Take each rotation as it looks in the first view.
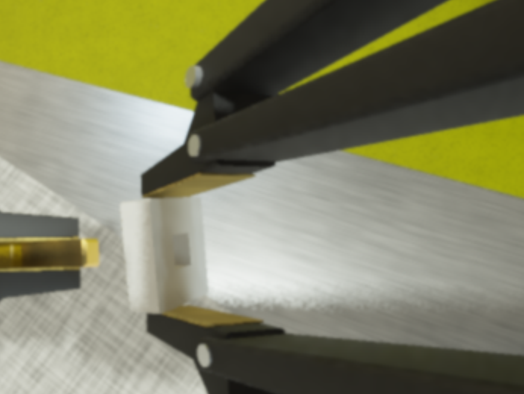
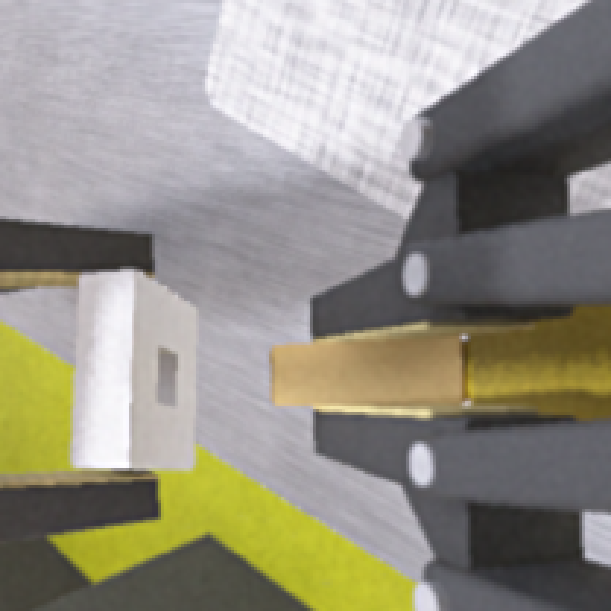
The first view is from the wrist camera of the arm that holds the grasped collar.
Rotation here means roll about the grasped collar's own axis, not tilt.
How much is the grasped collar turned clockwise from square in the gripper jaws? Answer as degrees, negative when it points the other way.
-6
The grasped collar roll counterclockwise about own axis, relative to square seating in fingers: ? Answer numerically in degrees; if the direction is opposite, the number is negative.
6
